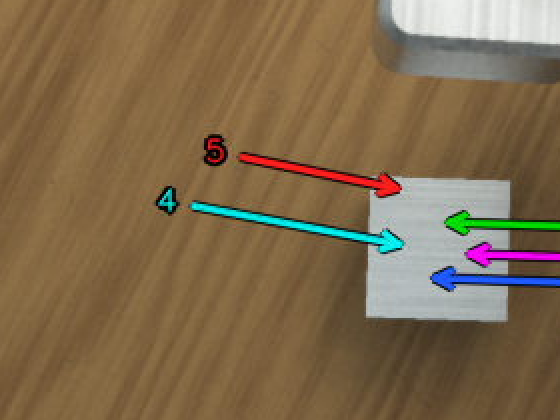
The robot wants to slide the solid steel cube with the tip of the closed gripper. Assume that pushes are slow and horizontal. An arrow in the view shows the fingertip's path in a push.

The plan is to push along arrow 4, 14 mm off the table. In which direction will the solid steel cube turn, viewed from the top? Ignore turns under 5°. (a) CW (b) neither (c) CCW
b
